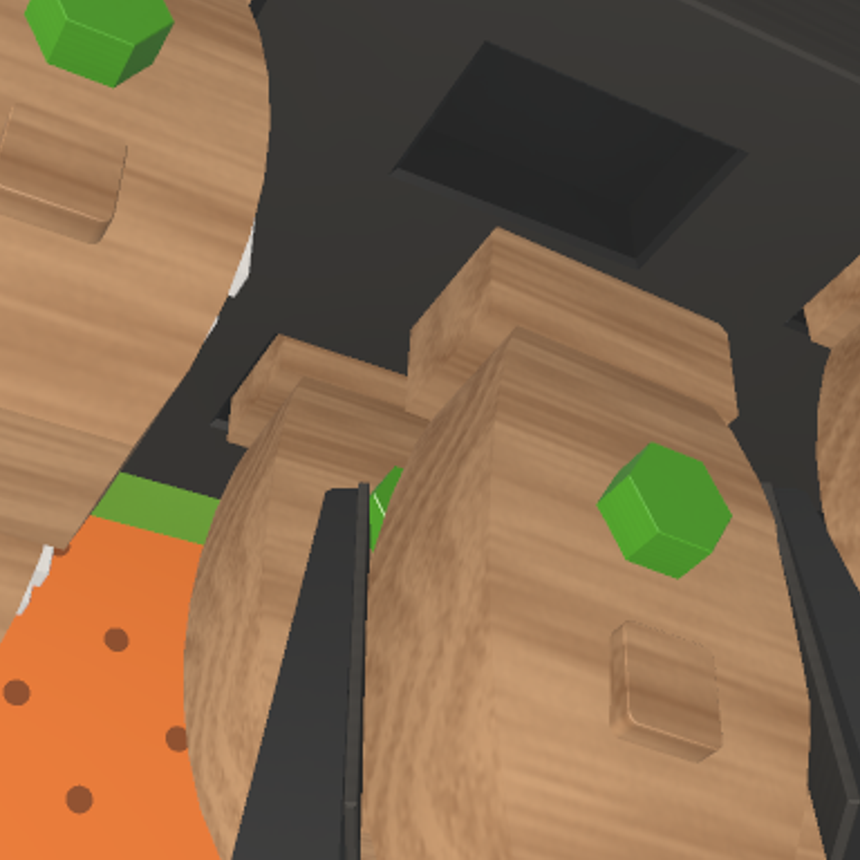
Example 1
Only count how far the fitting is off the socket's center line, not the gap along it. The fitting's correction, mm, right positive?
2 mm
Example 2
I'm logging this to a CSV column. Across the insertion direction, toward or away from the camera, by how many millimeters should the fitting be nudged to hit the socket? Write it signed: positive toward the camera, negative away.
9
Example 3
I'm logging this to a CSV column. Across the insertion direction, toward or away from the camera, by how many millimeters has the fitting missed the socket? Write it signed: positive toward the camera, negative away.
-9
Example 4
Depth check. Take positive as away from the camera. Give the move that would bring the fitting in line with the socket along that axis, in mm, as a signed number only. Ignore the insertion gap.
-9
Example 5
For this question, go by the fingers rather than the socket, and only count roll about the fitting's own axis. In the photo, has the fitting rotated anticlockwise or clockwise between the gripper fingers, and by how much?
It has rotated 28.1° clockwise between the fingers.
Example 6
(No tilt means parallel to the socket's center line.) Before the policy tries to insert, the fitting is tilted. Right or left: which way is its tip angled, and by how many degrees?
Right, 2.8 degrees
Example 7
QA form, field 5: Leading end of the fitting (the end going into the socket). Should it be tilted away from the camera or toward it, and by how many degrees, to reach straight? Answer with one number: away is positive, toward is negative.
-2.3°
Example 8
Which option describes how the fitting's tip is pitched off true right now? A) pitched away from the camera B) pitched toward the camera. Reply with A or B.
A
